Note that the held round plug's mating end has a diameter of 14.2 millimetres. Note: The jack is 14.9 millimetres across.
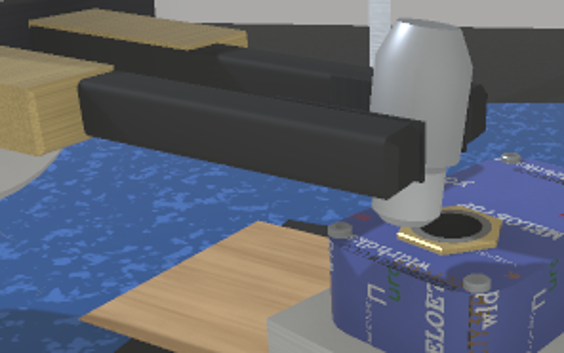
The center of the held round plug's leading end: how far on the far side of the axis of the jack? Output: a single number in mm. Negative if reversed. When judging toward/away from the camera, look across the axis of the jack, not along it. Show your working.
Leading end at (405, 218), jack at (451, 225)
Gap along the axis ≈ 9.9 mm
Pushed straight in, it lands at (405, 261)
Its miss has a component of 36.3 px closer to the camera
Scale that way ≈ 1.89 px/mm
Offset = 36.3 / 1.89 = 19.2 mm
=> -19.2
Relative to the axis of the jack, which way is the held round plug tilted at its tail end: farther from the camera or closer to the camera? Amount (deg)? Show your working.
Leading end at (405, 218)
30 mm back along its center line: (422, 74)
If it were straight, that would be at (404, 75)
The difference has a component of 2.5 px farther from the camera
At about 1.25 px/mm, that's 2.5 / 1.25 = 2.0 mm
Its tail end leans asin(2.0 / 30) = 4° that way, so its leading end points closer to the camera
=> 4° farther
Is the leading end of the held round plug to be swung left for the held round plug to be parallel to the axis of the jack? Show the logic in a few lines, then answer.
Leading end at (405, 218)
30 mm back along its center line: (422, 74)
If it were straight, that would be at (404, 75)
The difference has a component of 18.1 px right
At about 5.19 px/mm, that's 18.1 / 5.19 = 3.5 mm
Its tail end leans asin(3.5 / 30) = 7° that way, so its leading end points left
=> no
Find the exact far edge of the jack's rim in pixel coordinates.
(450, 213)
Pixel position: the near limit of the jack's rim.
(451, 238)
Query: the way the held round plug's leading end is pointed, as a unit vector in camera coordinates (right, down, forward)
[-0.15, 0.92, 0.37]
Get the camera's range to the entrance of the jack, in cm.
19.3 cm
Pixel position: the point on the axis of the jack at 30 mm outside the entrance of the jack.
(453, 99)
